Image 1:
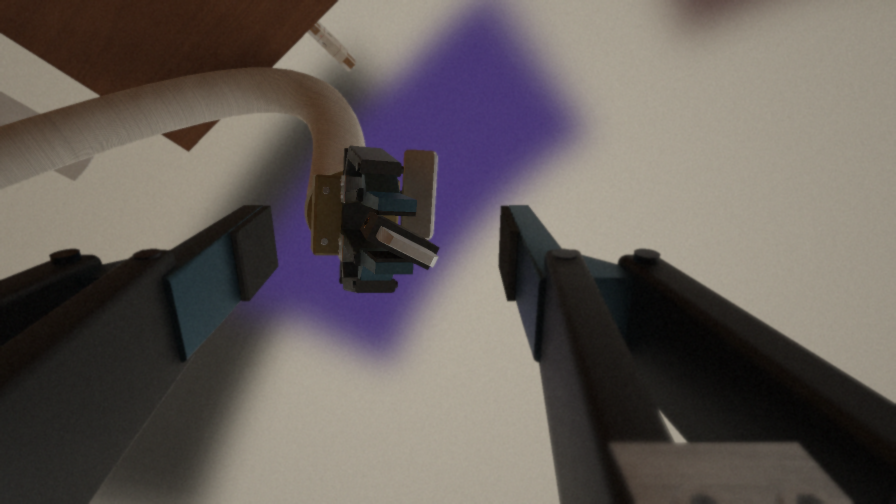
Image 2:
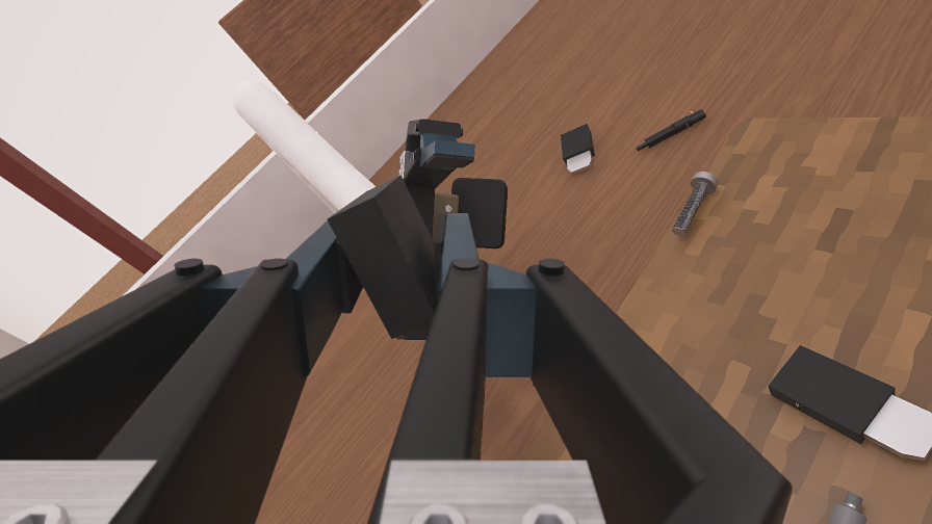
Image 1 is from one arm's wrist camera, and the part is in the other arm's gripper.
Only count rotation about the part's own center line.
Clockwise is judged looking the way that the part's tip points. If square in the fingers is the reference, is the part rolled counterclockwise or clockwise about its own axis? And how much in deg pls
24.8° counterclockwise

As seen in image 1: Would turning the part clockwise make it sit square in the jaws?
No

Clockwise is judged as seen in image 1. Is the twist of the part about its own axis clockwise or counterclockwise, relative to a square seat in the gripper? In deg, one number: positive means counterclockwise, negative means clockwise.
-24.8

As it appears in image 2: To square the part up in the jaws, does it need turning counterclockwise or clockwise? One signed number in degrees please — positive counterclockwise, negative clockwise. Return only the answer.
-24.8
